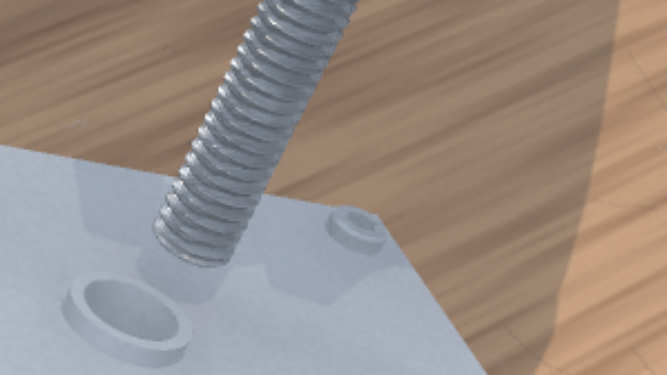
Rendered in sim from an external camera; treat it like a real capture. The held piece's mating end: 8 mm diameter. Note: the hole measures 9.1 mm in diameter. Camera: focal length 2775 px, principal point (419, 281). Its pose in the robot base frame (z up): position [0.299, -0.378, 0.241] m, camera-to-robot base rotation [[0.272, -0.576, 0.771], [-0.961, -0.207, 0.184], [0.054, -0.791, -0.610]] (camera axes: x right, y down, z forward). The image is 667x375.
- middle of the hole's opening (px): (131, 310)
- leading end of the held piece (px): (190, 243)
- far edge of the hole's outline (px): (142, 289)
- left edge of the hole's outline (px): (85, 288)
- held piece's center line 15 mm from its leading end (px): (256, 109)
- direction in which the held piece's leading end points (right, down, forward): [-0.43, 0.79, 0.44]
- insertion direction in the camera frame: [-0.43, 0.80, 0.41]
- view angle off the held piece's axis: 63°
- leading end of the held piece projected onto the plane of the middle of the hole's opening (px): (178, 269)
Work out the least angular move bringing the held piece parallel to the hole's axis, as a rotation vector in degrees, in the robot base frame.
[0, 1, 1]
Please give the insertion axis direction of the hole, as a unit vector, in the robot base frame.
[-0.26, 0.32, -0.91]
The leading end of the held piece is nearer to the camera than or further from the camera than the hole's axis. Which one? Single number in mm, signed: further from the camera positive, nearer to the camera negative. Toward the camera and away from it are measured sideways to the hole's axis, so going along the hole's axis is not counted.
11.2
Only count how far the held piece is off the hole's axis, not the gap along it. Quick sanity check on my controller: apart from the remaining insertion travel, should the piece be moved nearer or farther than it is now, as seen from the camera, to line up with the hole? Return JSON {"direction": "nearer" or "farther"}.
{"direction": "nearer"}
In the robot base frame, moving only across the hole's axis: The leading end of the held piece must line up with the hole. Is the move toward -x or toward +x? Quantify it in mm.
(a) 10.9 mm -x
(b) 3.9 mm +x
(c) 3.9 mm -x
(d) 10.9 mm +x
a
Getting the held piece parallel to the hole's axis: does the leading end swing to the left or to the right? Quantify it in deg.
0°
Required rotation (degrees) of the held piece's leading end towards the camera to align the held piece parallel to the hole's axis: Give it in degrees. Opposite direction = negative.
1
